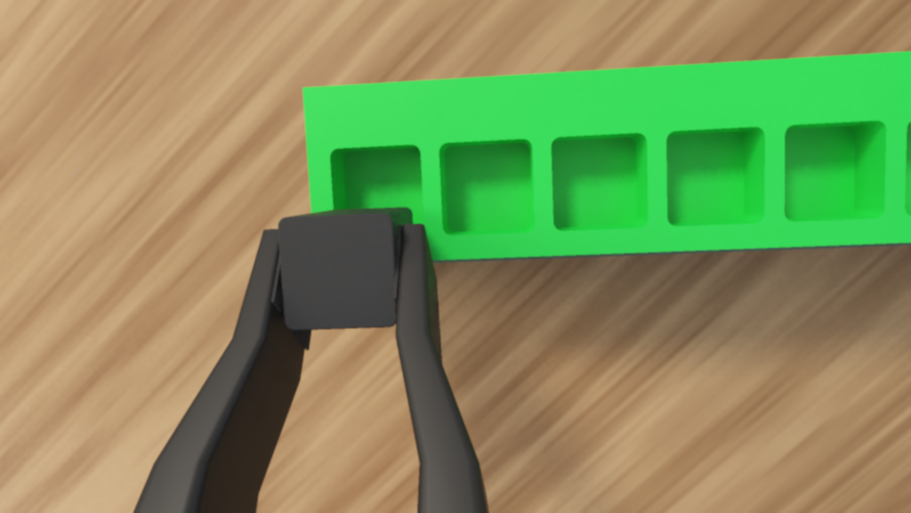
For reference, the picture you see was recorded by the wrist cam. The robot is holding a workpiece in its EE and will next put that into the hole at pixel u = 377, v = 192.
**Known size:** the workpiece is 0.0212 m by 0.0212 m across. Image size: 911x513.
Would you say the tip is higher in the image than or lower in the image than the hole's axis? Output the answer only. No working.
Lower

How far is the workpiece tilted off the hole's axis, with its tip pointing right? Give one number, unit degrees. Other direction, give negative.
-3

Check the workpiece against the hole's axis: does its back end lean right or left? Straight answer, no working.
Right

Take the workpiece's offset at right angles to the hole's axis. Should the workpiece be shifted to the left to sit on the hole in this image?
No

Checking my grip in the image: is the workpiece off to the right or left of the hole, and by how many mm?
Left, 1 mm

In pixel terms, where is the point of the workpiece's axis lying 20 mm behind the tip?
(355, 261)

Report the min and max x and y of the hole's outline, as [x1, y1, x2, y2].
[329, 144, 424, 240]

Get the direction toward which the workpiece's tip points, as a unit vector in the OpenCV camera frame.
[0.03, -0.11, 0.99]

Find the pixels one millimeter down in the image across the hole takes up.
4.2

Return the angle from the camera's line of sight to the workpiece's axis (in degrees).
11

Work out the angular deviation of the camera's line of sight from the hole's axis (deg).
11

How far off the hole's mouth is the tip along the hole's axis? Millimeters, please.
Can't tell exactly from nearly end-on: roughly 0 to 6 mm. A side view would help.

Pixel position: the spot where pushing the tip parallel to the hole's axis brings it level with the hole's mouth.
(372, 251)

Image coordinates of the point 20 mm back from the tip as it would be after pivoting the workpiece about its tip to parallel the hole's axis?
(351, 261)

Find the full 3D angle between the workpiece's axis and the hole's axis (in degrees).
3
